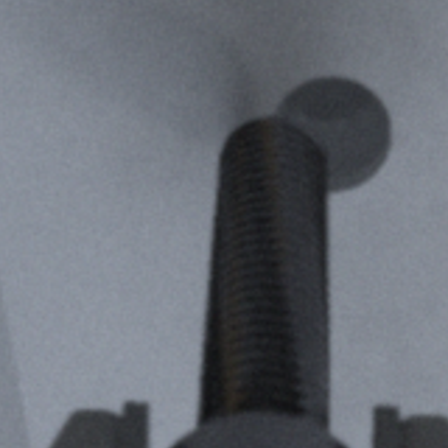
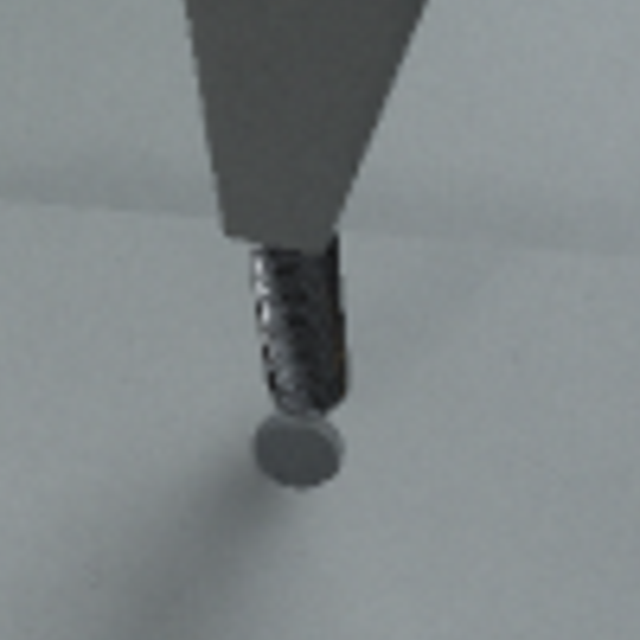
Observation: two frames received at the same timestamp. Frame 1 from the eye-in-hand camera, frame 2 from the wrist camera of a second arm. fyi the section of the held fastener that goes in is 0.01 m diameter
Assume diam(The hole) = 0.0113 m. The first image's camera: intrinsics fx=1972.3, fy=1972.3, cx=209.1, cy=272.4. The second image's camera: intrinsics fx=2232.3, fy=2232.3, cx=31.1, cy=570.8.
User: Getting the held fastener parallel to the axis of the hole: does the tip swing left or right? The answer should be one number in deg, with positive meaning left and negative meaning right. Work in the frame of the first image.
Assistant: 1
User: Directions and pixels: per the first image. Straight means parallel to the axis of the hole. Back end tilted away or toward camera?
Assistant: away
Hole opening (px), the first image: [331, 135]
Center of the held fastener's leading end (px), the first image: [273, 160]
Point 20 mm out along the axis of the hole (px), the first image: [336, 212]
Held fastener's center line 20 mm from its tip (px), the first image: [268, 288]
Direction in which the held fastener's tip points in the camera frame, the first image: [0.05, -0.56, 0.83]
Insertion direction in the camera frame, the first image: [0.03, -0.38, 0.92]
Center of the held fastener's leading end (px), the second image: [308, 386]
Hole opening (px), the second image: [298, 448]
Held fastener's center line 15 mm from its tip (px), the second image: [300, 314]
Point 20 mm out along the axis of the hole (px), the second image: [322, 362]
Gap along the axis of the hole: 0.59 cm
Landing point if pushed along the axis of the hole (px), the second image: [302, 411]
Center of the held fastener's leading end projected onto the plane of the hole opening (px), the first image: [273, 139]
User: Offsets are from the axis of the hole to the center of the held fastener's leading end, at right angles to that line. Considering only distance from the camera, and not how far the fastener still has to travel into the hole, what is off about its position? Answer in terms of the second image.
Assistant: It is too far from the camera
